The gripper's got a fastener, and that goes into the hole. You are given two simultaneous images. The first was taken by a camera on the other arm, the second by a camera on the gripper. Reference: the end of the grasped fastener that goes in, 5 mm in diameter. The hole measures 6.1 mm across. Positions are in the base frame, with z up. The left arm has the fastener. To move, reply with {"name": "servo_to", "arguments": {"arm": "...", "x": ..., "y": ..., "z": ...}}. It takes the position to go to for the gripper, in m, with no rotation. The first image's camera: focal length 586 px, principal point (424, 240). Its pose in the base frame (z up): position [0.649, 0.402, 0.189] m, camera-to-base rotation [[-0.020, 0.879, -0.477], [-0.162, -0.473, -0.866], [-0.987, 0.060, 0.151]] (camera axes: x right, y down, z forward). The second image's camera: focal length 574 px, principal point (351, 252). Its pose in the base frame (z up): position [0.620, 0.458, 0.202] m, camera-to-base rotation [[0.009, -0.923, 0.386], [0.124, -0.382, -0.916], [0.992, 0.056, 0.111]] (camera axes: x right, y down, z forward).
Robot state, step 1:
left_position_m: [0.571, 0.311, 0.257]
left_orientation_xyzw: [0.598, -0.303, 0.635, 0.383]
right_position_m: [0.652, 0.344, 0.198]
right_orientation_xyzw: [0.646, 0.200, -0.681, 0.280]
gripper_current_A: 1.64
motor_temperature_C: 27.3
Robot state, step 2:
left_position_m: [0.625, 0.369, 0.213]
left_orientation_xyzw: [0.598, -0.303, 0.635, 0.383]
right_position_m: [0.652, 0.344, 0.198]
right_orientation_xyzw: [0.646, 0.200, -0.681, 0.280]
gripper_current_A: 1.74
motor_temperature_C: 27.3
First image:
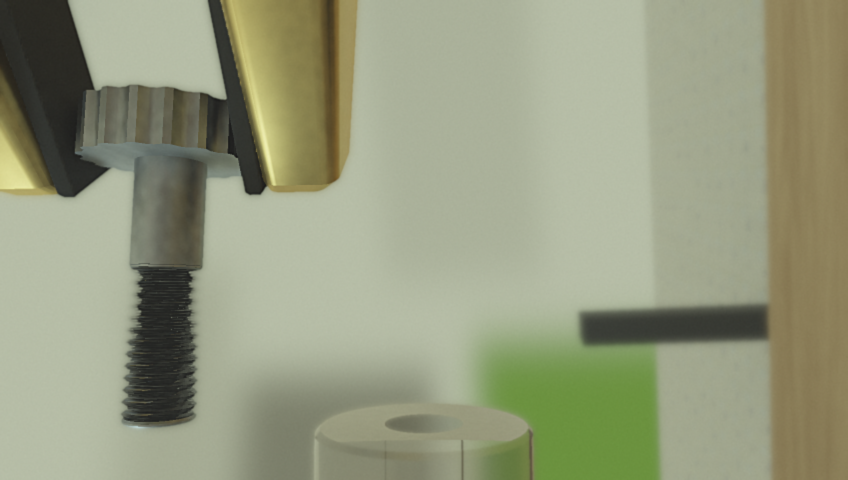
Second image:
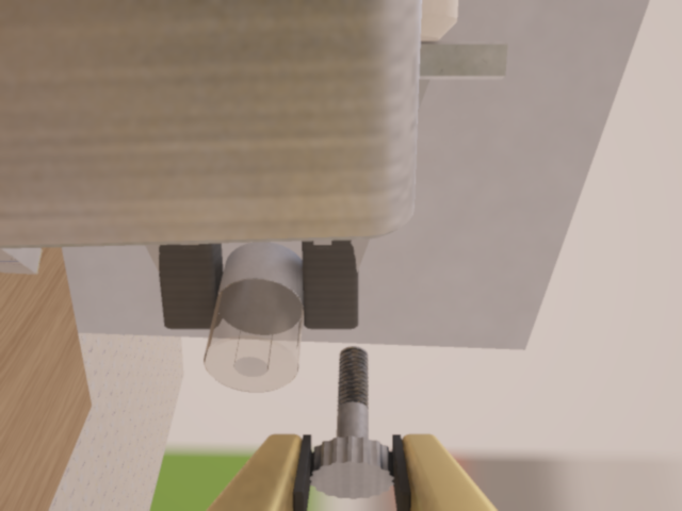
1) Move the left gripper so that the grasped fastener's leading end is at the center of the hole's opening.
{"name": "servo_to", "arguments": {"arm": "left", "x": 0.624, "y": 0.361, "z": 0.196}}

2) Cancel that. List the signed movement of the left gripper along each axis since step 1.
[0.054, 0.058, -0.044]

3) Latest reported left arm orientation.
[0.598, -0.303, 0.635, 0.383]
